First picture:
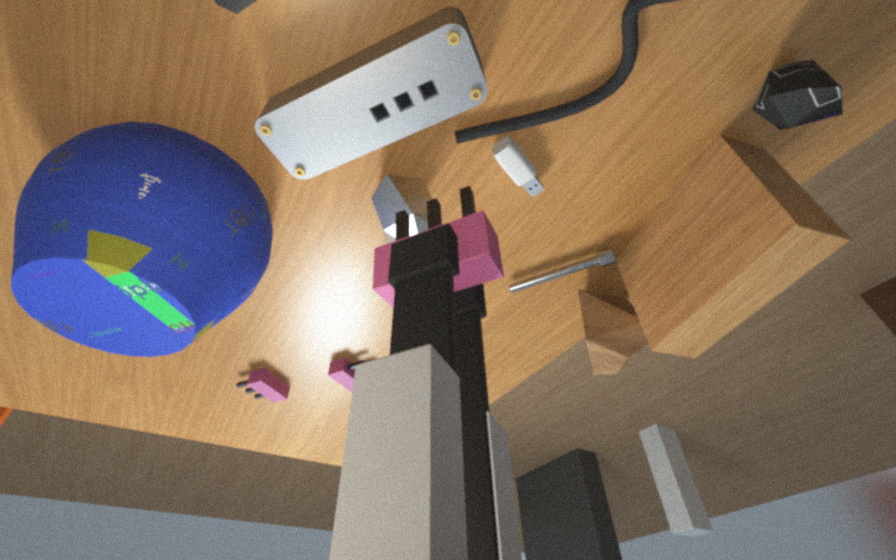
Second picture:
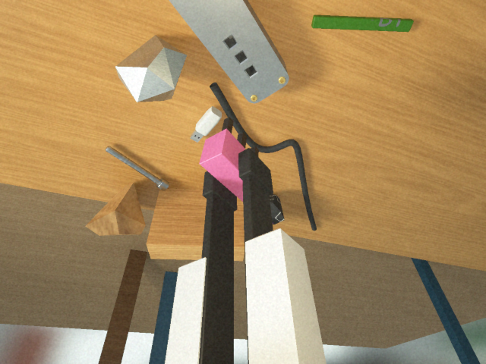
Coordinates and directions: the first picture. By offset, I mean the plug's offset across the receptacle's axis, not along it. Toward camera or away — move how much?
2.0 mm toward the camera.
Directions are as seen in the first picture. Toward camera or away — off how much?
2.0 mm away from the camera.
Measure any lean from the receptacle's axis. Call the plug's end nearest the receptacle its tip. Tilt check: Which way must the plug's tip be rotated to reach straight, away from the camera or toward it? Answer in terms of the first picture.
The tip must be rotated 7° away from the camera.
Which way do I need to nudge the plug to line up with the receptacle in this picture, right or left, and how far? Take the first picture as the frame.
Left, 13.3 mm
